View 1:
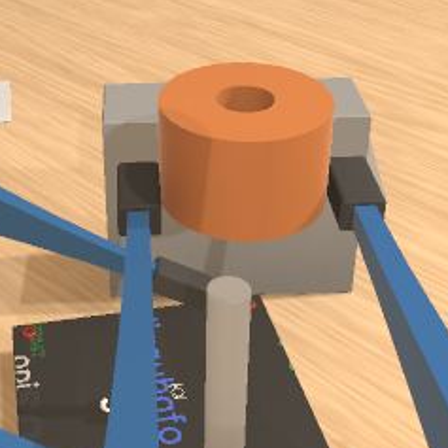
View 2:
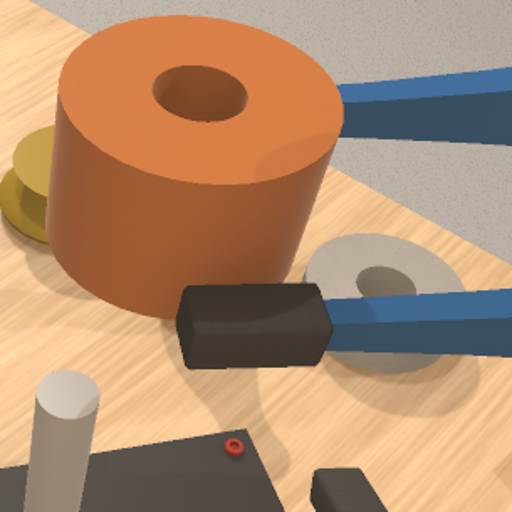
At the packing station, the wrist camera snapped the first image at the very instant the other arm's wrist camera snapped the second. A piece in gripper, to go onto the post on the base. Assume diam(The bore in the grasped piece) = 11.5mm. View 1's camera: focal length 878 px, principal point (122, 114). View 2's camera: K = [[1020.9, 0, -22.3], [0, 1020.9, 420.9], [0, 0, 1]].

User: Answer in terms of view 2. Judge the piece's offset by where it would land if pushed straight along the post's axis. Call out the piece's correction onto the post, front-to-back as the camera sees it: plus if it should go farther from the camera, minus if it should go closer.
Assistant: -3.5 mm

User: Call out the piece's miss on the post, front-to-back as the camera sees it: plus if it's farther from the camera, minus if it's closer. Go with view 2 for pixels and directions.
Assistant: +3.5 mm

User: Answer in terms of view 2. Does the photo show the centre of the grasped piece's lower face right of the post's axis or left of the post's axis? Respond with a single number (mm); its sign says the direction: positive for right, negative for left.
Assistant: 10.2

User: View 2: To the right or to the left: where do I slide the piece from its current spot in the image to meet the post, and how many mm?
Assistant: To the left, 10.2 mm
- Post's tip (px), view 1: (229, 289)
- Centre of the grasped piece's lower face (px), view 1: (241, 193)
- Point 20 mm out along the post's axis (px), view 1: (231, 219)
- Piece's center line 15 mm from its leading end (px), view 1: (244, 129)
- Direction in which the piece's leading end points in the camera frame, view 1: [0.03, 0.88, 0.47]
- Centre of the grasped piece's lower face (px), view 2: (168, 231)
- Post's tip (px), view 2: (68, 394)
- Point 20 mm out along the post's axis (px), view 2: (80, 307)
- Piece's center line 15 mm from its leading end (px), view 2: (189, 140)
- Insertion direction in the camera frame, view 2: [-0.02, 0.61, 0.79]
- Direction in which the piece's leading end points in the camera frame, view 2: [-0.02, 0.61, 0.79]
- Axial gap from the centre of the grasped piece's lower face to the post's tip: 33.8 mm
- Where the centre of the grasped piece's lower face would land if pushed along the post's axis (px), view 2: (133, 388)
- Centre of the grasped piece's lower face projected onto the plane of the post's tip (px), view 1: (237, 321)

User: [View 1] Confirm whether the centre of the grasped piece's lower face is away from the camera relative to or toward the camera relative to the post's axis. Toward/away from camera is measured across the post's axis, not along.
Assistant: Toward

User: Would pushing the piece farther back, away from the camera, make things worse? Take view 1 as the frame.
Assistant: No
